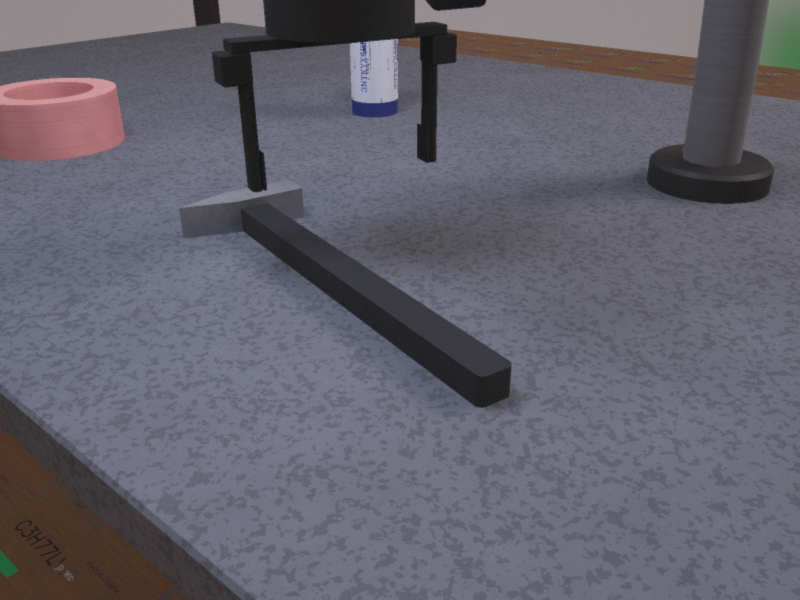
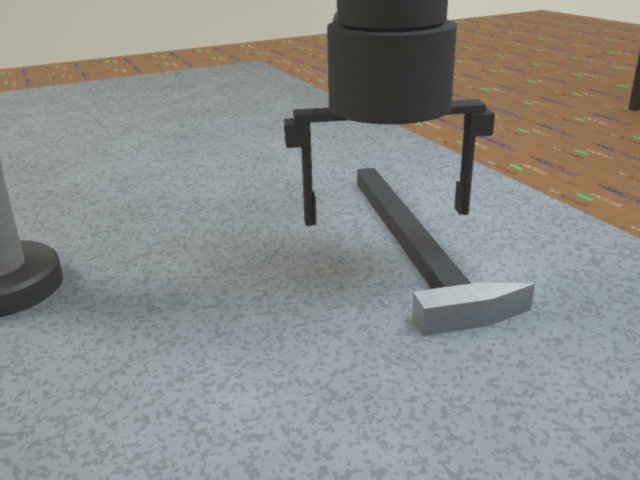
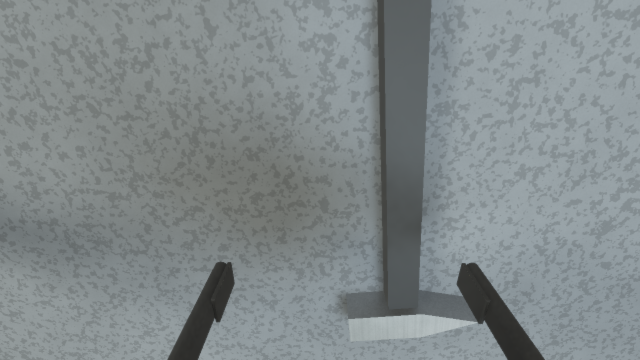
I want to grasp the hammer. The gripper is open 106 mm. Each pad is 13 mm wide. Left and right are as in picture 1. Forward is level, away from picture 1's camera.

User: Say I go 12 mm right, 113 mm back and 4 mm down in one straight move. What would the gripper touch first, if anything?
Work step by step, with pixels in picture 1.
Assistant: Path of the gripper's tip: (346, 173) to (357, 253)
Height above the table: 49 mm to 45 mm
Nothing is in the way.
Answer: Nothing
